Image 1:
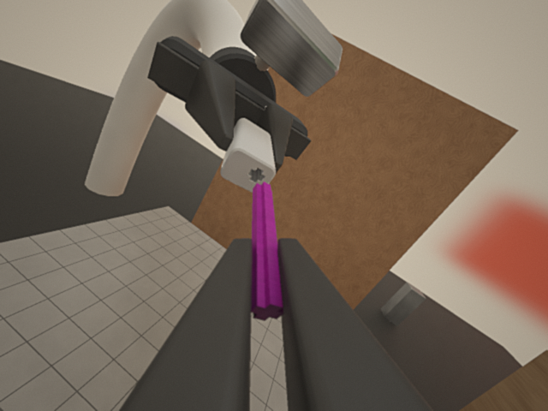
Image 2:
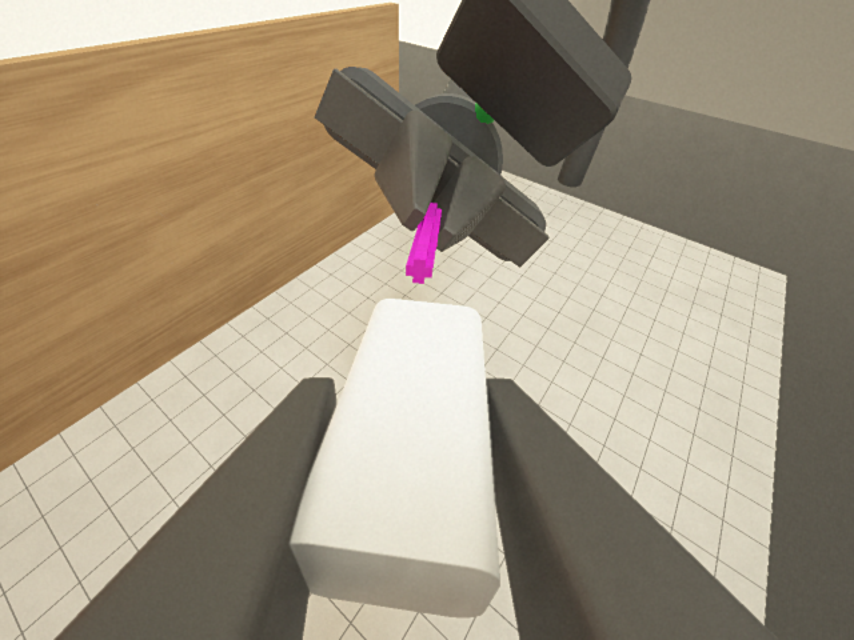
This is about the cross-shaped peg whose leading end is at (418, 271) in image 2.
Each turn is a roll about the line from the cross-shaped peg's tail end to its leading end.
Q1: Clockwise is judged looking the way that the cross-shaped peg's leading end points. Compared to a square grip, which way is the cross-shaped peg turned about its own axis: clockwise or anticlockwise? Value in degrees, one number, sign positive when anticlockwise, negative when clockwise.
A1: -31

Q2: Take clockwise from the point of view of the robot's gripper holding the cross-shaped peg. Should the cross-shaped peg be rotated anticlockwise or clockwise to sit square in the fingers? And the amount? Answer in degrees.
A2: Anticlockwise, 31°

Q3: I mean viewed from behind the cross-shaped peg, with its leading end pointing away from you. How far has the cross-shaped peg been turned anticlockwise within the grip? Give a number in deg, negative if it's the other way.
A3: -31
